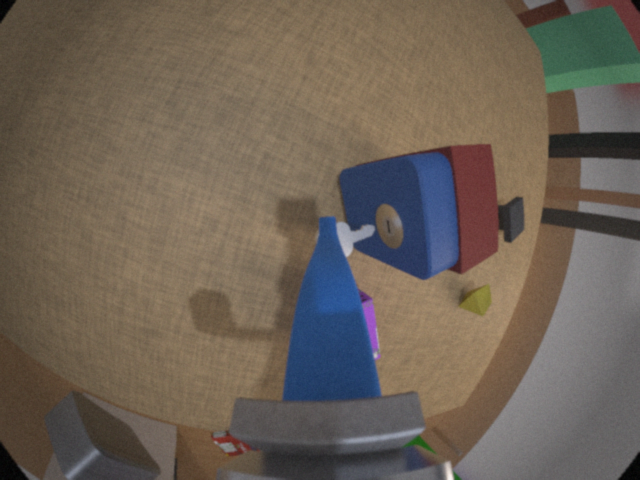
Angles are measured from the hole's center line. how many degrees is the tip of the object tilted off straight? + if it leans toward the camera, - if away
-5°
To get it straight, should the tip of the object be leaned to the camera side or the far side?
Lean it 5° to the camera side.
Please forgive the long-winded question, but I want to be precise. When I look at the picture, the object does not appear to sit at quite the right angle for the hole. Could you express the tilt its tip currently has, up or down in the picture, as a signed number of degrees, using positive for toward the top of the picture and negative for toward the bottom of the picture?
+3°
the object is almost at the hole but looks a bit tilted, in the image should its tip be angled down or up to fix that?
its tip should be angled down.
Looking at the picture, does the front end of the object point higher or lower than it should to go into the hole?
higher
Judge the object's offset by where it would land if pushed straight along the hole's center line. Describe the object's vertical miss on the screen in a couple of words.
Too far up
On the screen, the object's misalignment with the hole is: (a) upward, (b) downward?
(a) upward
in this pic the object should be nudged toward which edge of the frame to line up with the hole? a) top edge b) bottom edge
b
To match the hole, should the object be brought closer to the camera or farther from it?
Closer
